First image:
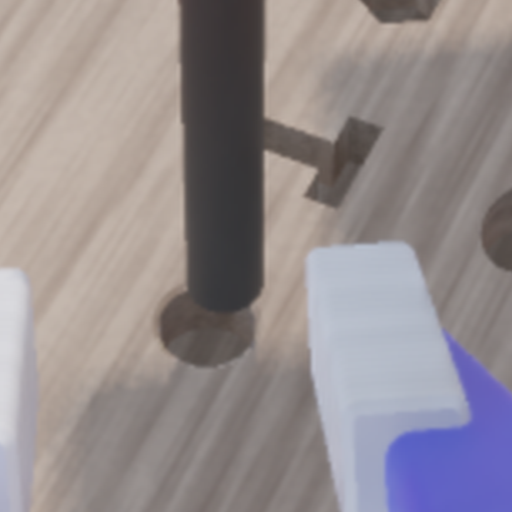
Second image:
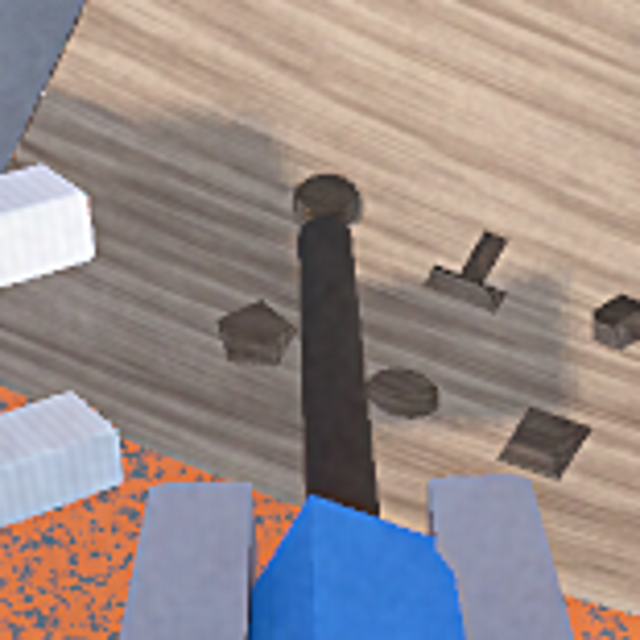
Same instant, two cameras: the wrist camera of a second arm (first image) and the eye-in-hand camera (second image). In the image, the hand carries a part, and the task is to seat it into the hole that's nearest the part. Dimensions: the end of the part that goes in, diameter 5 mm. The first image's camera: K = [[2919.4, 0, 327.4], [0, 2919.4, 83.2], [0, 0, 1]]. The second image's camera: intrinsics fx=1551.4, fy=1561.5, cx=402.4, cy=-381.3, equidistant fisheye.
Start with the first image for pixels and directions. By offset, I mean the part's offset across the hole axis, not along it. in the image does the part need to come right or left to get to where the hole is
left
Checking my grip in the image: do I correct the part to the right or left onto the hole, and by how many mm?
Left, 1 mm
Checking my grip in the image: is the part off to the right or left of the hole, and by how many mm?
Right, 1 mm
